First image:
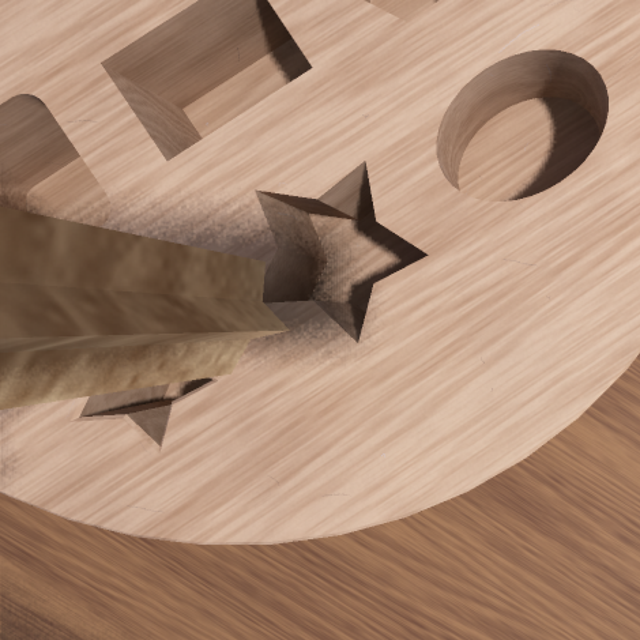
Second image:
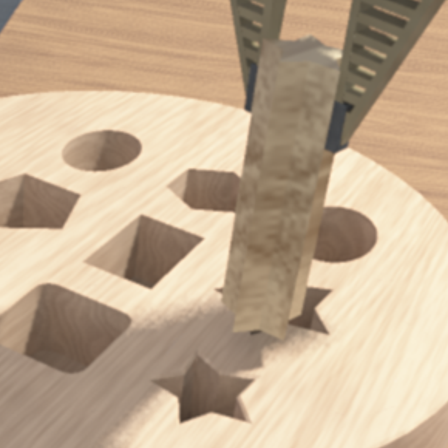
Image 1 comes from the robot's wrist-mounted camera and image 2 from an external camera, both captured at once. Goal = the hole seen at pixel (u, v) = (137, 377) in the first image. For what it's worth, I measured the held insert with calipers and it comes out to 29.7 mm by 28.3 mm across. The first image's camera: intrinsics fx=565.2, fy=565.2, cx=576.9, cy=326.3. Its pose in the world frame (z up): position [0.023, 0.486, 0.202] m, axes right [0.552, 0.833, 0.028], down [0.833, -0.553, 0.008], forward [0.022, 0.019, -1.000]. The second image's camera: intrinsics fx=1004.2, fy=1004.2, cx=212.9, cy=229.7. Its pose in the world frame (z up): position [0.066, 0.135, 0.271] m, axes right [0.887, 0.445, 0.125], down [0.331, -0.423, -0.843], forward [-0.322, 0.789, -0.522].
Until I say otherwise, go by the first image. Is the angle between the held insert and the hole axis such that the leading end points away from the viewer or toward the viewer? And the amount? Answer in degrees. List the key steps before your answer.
If it were straight, the held insert would be seen about 30° from end-on
It's seen about 30° from end-on
Its tail end leans 30 - 30 = 0°
Final answer: 0 deg
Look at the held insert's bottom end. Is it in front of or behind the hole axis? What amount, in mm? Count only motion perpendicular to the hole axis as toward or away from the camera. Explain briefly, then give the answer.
The first image: leading end at [229, 312], hole at [137, 377]
The second image: leading end at [260, 315], hole at [206, 389]
Let g be the gap along the axis, d the offset away from the first image's camera, and s the offset downward in the first image
s ≈ -15.5 mm
In the first image it looks -20.0 mm out along the axis: 0.6 g + 0.8 d + 0.05 s = -20.0
In the second image it looks 29.1 mm out along the axis: 0.76 g - 0.41 d - 0.5 s = 29.1
Solving: g = 10.8 mm, d = -32.1 mm
Final answer: in front, 32.1 mm
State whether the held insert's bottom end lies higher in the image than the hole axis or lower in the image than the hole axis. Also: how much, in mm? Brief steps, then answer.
Leading end at [229, 312], hole at [137, 377]
Gap along the axis ≈ 10.9 mm
Pushed straight in, it lands at [253, 313]
Its miss has a component of 57.2 px toward the top of the picture
Scale that way ≈ 3.69 px/mm
Offset = 57.2 / 3.69 = 15.5 mm
Final answer: higher, 15.5 mm
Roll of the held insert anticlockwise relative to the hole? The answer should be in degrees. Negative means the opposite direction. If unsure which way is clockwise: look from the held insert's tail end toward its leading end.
-15
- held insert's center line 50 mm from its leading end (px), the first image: [51, 306]
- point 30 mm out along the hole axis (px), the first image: [34, 391]
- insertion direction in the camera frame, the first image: [-0.03, -0.01, 1.00]
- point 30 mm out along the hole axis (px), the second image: [217, 319]
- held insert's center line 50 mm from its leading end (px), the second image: [282, 196]
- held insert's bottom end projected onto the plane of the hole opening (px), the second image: [255, 339]
